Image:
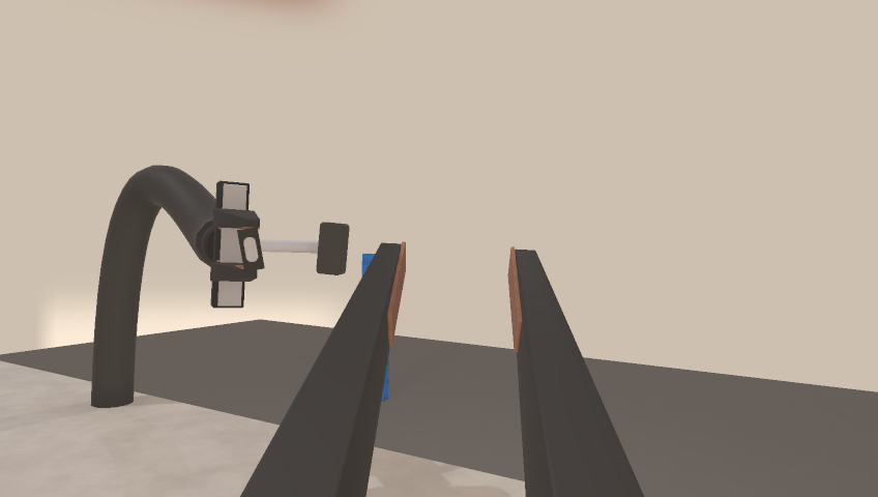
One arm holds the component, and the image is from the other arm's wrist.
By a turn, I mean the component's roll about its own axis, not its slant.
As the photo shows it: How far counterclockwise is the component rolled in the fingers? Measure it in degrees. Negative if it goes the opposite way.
12
